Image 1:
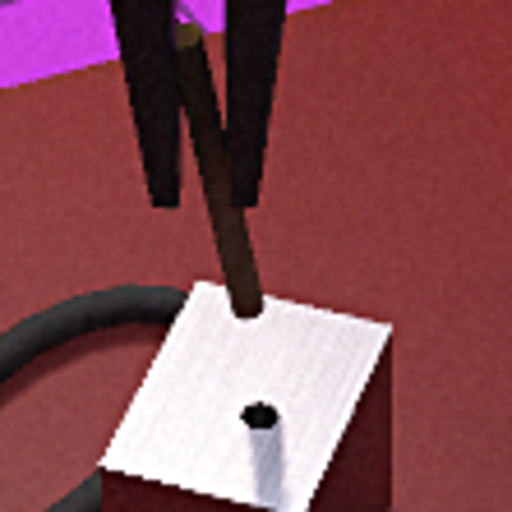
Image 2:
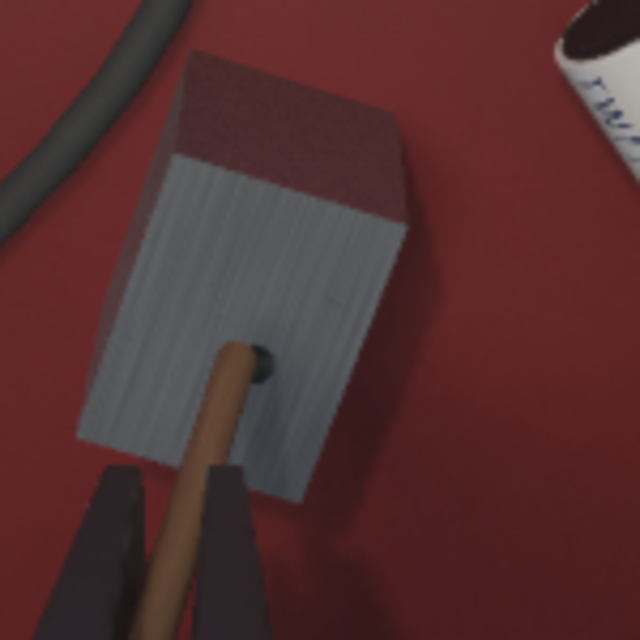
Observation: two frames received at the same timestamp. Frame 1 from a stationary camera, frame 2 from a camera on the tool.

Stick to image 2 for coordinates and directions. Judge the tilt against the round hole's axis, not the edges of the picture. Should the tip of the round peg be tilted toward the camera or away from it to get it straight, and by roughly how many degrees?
Away from the camera, 6°
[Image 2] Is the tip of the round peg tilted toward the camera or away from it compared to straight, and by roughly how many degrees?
Toward the camera, 6°
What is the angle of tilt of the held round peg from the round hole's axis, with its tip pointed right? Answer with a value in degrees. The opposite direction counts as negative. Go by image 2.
8
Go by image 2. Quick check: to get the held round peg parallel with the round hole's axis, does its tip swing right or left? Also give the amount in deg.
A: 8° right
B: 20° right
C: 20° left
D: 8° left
D
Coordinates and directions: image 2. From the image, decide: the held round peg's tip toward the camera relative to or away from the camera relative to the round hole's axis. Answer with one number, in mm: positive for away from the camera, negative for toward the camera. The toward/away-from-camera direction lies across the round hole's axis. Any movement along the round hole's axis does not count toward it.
-7.1
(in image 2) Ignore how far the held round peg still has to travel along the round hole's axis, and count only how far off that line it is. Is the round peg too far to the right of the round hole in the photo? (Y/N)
N
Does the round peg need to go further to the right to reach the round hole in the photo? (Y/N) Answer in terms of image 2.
Y
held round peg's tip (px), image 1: [248, 307]
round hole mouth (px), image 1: [260, 416]
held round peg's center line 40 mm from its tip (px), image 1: [196, 87]
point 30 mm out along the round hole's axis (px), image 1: [256, 239]
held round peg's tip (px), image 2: [236, 359]
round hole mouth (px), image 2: [253, 364]
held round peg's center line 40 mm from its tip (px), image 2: [158, 611]
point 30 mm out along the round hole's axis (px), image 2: [245, 512]
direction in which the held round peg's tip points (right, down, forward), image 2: [0.14, -0.43, 0.89]
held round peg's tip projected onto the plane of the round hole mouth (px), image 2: [240, 306]
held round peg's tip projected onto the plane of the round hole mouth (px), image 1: [249, 376]
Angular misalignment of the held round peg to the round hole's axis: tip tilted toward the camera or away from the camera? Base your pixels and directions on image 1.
away
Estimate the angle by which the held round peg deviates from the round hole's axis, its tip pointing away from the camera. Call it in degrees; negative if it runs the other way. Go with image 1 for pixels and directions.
5
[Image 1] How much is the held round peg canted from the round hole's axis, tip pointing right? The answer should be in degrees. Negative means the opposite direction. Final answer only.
8
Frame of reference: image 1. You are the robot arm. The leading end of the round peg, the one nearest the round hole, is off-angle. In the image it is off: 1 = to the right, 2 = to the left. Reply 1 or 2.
1
